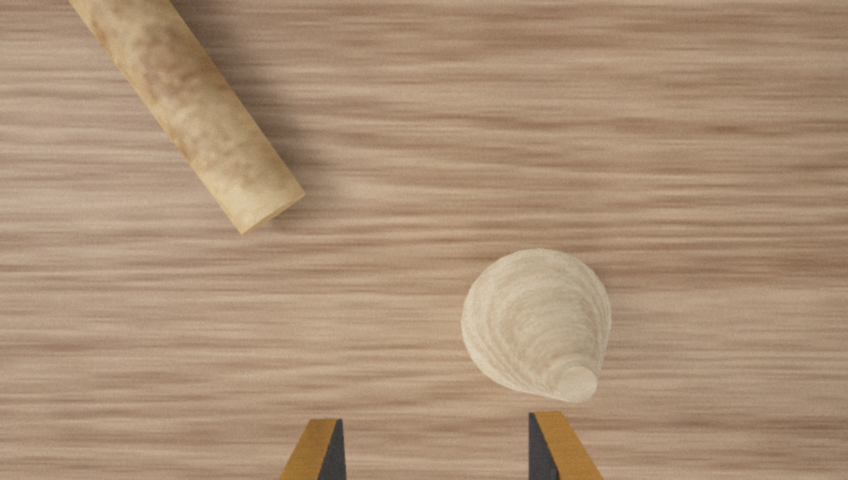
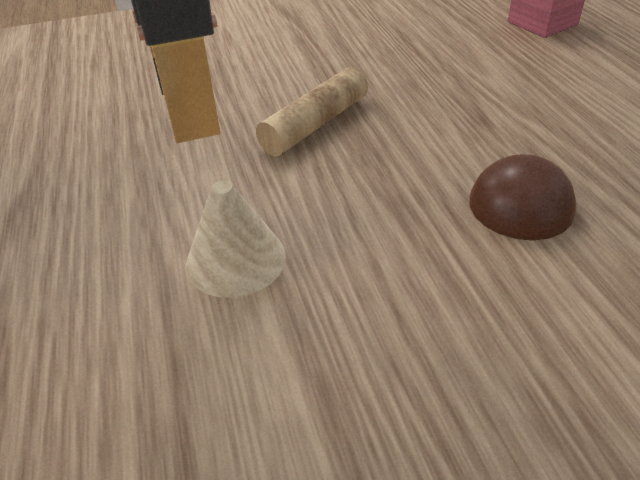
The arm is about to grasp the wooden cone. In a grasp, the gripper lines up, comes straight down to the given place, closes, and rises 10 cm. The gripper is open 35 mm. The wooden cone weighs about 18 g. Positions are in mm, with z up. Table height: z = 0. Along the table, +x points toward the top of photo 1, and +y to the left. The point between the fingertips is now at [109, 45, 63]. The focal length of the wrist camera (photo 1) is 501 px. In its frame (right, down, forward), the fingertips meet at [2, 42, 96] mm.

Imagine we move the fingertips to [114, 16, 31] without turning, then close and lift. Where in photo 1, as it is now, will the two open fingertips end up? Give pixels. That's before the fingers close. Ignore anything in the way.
[480, 366] and [618, 361]

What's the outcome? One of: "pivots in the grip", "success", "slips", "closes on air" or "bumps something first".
success
